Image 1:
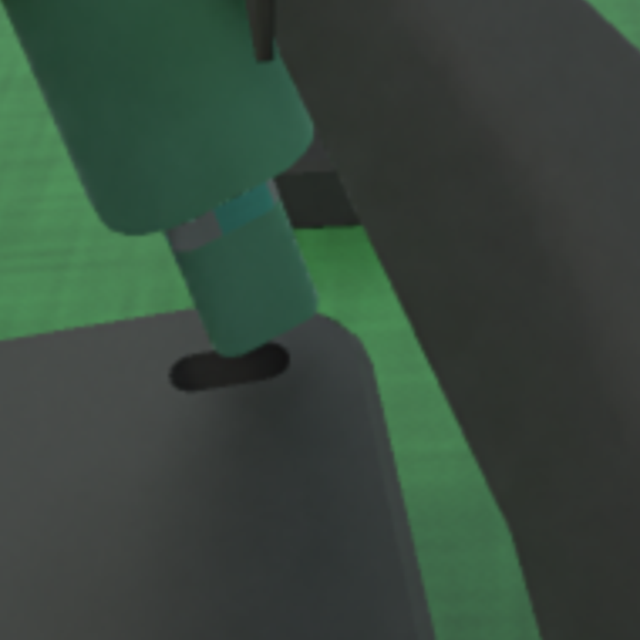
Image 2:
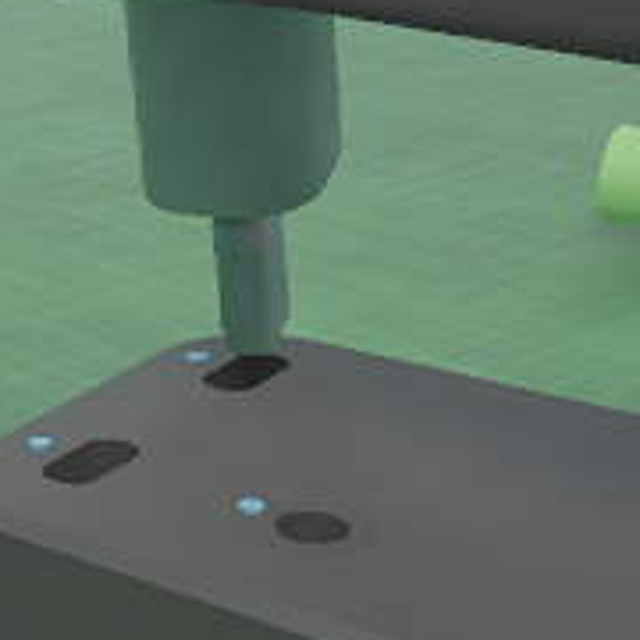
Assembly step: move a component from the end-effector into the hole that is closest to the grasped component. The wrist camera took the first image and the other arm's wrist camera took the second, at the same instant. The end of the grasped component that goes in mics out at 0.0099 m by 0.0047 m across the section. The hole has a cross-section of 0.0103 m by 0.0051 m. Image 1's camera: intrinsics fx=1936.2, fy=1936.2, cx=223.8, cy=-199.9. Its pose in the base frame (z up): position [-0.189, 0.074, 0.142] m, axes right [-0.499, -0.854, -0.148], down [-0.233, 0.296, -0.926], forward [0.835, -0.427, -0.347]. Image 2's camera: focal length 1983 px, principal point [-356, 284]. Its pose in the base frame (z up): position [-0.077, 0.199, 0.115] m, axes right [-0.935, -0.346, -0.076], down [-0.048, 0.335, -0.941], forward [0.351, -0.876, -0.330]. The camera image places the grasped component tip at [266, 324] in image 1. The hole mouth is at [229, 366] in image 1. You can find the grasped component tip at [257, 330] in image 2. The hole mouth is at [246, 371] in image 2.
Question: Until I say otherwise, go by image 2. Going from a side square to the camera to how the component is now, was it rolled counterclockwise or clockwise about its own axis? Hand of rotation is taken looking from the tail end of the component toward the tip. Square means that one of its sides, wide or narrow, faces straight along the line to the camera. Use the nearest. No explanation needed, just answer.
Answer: Clockwise

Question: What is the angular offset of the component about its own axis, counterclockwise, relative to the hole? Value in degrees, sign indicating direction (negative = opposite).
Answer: +16

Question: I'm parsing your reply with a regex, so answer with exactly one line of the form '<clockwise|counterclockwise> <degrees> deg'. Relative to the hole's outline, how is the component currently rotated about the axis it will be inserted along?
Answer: counterclockwise 16 deg

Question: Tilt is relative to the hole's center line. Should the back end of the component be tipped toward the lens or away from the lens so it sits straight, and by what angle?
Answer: Away from the lens, 9°

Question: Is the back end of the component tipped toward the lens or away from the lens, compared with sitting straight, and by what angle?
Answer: Toward the lens, 9°

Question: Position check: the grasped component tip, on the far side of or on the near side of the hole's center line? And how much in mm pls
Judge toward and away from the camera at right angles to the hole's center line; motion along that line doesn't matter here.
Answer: 3.7 mm to the far side

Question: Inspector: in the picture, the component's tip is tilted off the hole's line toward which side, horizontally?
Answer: Right
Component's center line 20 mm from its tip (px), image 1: [186, 128]
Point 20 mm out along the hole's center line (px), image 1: [192, 161]
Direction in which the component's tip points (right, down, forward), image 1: [0.33, 0.88, 0.34]
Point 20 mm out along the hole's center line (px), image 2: [252, 168]
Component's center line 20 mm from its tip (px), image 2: [240, 140]
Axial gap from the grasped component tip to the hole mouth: 2.8 mm
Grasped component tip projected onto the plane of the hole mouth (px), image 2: [256, 357]
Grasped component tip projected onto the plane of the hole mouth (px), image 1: [271, 351]
